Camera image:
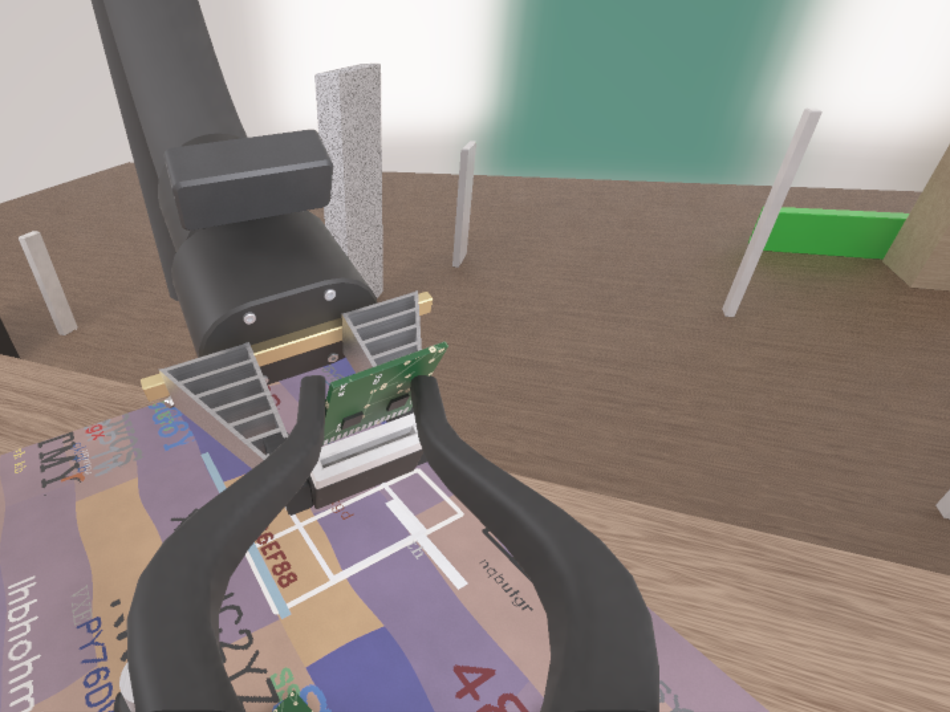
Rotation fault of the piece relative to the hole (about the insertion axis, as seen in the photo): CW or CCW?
CCW

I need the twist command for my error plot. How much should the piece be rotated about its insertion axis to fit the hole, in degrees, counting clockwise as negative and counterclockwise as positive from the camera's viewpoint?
-3.1°

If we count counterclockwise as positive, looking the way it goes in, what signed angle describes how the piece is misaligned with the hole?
3.1°

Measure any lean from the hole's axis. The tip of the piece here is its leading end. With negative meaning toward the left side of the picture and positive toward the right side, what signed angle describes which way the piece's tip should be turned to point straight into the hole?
+5.1°

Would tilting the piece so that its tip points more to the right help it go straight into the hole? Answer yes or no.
yes

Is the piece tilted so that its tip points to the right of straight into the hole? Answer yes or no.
no

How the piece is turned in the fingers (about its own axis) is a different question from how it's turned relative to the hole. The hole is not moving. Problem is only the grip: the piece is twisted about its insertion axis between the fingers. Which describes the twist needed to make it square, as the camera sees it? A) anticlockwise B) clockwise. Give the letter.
B

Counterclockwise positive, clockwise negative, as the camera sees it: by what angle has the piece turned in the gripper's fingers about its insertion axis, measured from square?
25.8°

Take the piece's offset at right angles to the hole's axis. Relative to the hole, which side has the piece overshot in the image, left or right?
Left
